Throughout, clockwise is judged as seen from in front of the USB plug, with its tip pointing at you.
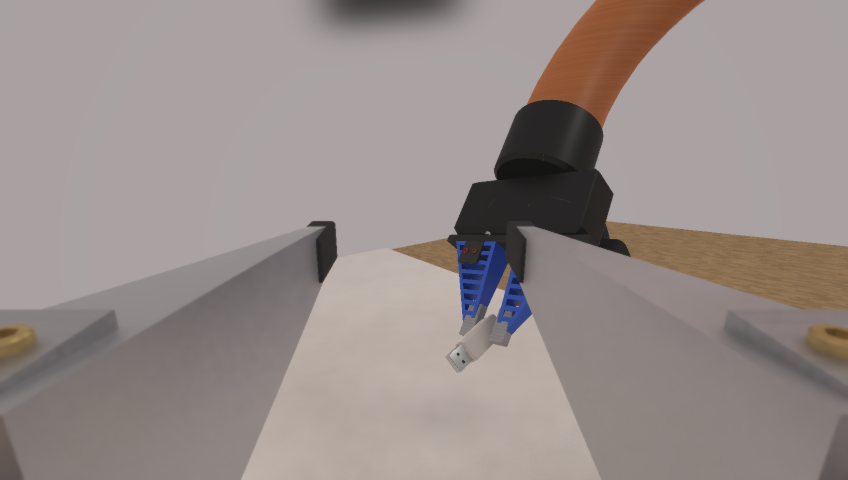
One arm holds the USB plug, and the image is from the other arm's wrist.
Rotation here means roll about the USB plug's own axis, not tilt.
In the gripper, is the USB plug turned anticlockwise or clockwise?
anticlockwise
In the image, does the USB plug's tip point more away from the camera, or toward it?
toward
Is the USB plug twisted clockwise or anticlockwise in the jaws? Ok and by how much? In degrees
28° anticlockwise
